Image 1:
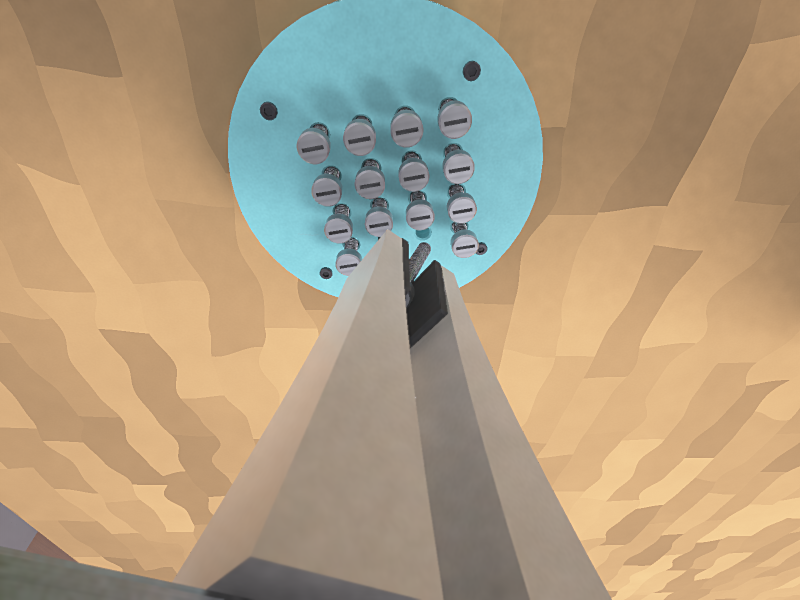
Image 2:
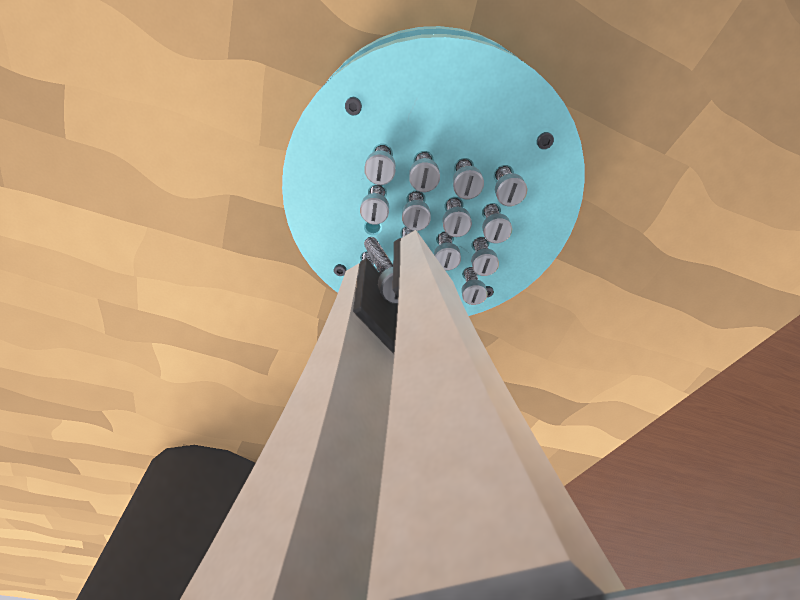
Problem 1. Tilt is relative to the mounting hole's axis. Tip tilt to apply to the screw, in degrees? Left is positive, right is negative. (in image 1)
+14.6°

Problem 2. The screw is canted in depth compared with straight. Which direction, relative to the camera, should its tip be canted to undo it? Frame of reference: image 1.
Toward the camera
